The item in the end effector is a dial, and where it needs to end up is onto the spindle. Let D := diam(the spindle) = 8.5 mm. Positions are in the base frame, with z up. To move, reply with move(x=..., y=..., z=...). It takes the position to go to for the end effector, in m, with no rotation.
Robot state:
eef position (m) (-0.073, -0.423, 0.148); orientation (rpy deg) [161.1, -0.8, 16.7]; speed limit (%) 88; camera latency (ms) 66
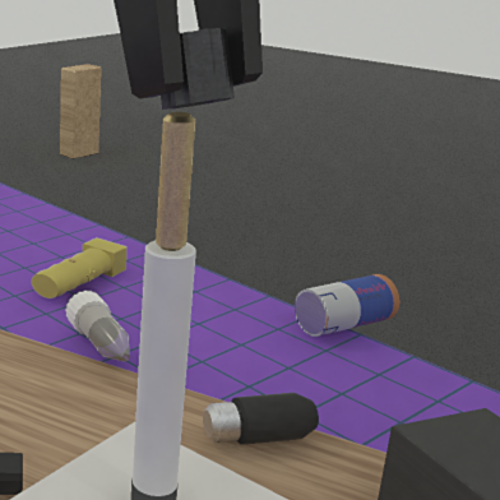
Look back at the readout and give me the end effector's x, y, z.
(-0.073, -0.423, 0.148)
